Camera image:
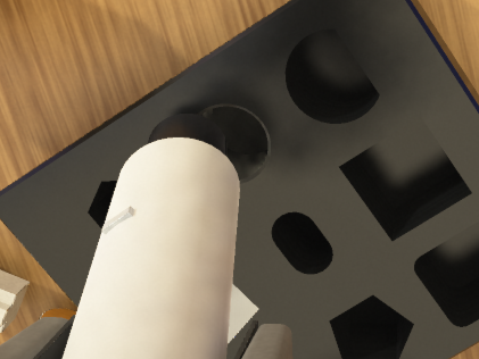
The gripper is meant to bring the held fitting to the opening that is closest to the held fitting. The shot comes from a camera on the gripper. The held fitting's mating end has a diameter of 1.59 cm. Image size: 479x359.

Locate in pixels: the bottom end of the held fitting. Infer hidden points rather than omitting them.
[188, 146]
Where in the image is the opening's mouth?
[227, 145]
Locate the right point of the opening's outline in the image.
[267, 144]
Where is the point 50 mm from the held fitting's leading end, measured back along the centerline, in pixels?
[160, 290]
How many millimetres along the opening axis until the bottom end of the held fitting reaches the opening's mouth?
2.3 mm
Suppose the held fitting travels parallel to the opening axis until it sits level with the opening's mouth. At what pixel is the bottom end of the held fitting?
[191, 142]
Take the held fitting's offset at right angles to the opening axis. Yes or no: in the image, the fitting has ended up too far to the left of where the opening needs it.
Yes
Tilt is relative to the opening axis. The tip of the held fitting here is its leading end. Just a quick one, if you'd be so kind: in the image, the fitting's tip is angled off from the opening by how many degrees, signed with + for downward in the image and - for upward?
-9°
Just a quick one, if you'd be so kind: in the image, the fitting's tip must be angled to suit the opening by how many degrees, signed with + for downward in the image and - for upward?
+9°
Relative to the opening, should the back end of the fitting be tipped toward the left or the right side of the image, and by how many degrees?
Toward the left side, 11 degrees
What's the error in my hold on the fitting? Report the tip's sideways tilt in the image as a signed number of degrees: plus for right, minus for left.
-11°
